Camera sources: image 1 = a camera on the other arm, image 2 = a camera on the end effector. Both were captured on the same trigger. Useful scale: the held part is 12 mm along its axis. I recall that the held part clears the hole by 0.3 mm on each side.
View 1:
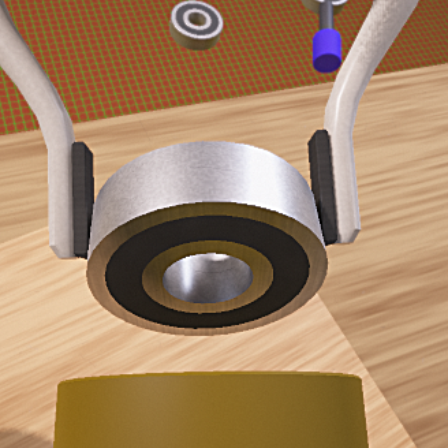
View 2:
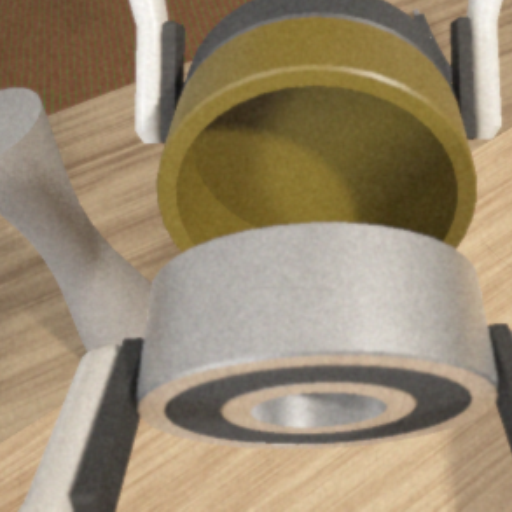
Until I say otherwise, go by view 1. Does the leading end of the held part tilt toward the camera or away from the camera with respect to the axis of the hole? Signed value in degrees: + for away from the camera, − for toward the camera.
-20

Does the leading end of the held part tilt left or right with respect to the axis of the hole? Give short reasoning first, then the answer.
Leading end at (207, 280)
10 mm back along its center line: (205, 230)
If it were straight, that would be at (206, 220)
The difference has a component of 2.0 px left
At about 6.04 px/mm, that's 2.0 / 6.04 = 0.3 mm
Its rear end leans asin(0.3 / 10) = 2° that way, so its leading end points right
So: Right

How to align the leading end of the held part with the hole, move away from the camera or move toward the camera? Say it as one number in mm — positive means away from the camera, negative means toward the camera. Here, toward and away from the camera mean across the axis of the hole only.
0.0

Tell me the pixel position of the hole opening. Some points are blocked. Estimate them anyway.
(209, 381)

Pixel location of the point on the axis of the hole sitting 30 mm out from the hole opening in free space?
(206, 193)

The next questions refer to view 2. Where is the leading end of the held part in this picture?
(315, 296)

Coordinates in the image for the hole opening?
(316, 202)

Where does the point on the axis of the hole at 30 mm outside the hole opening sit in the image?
(313, 421)

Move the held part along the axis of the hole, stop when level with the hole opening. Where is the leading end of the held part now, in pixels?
(316, 202)

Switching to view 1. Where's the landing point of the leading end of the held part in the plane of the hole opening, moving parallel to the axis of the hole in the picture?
(209, 381)

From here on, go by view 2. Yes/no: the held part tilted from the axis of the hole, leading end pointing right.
No

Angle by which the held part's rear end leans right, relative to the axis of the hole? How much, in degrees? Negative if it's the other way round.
3

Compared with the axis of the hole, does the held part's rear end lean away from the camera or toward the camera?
Away

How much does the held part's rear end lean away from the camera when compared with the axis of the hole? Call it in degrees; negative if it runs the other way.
20
